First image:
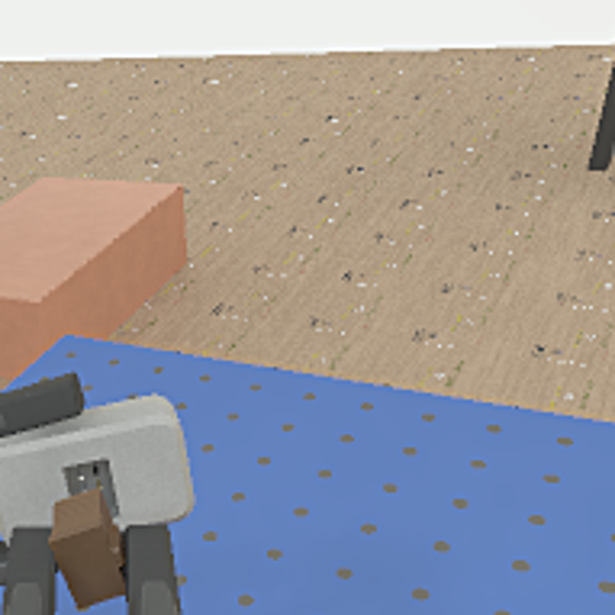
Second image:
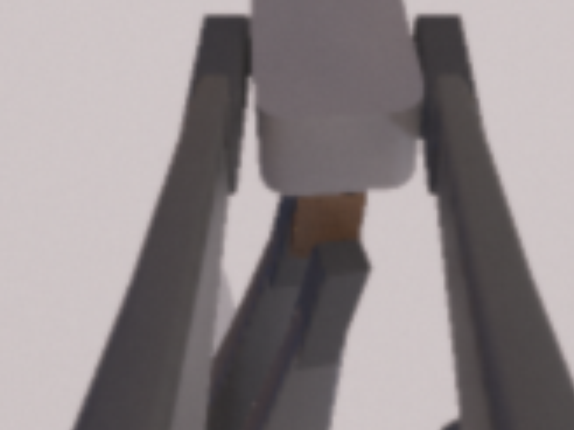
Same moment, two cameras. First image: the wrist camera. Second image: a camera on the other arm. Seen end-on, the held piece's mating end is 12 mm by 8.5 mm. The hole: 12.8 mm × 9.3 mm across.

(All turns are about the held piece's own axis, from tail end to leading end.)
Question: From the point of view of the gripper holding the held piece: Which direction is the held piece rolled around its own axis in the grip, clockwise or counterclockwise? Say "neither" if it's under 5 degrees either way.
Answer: Counterclockwise

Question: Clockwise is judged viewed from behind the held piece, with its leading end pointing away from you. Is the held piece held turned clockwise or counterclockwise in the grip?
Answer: Counterclockwise

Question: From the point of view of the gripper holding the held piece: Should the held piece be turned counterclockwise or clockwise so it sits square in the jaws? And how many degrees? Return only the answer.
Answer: Clockwise, 20 degrees

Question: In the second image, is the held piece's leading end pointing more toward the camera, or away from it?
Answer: Toward

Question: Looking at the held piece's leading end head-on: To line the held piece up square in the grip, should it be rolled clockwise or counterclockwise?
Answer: Counterclockwise
